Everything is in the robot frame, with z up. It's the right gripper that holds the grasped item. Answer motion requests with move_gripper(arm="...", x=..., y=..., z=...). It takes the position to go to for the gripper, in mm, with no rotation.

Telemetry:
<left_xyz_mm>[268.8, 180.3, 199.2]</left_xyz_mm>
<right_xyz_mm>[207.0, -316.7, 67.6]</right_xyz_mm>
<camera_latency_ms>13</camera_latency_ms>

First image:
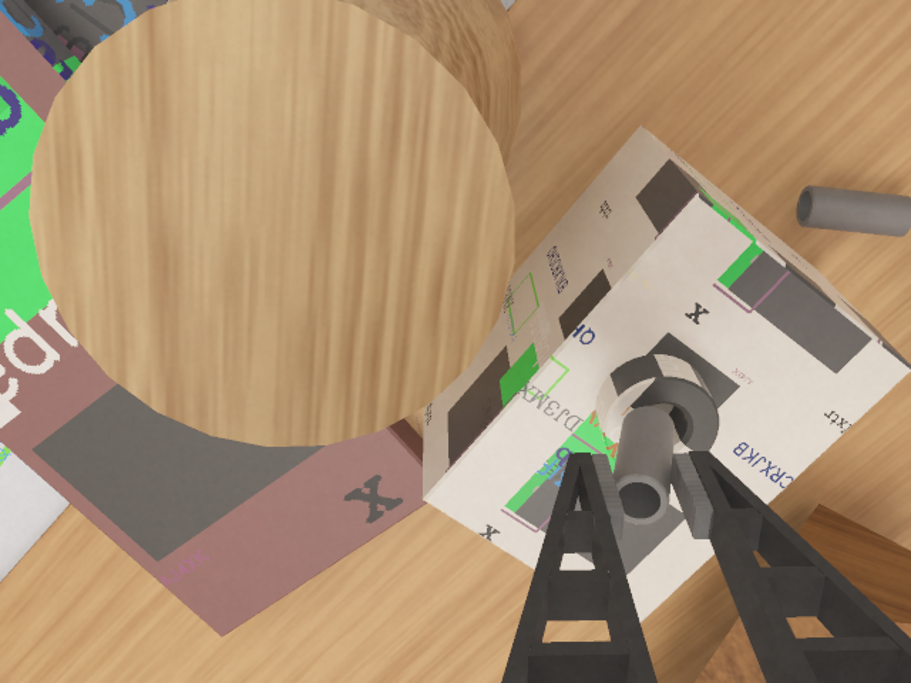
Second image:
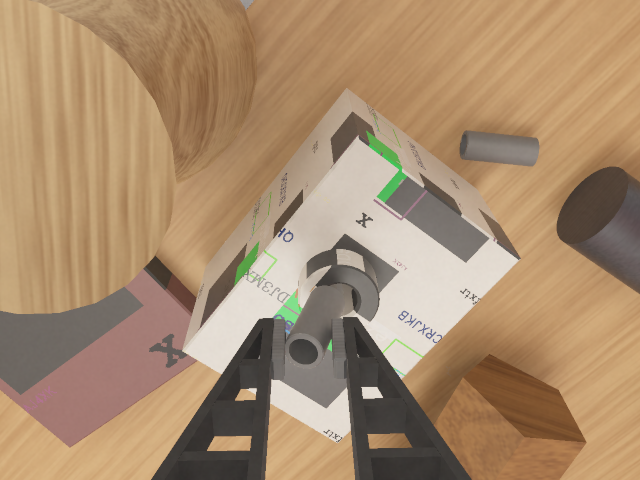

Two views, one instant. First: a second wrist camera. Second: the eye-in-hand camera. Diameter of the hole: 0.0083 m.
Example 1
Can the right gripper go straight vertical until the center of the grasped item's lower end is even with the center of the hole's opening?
move_gripper(arm="right", x=207.0, y=-316.7, z=65.0)
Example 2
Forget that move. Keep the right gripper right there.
move_gripper(arm="right", x=207.0, y=-316.7, z=67.6)
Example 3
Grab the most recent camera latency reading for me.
13 ms
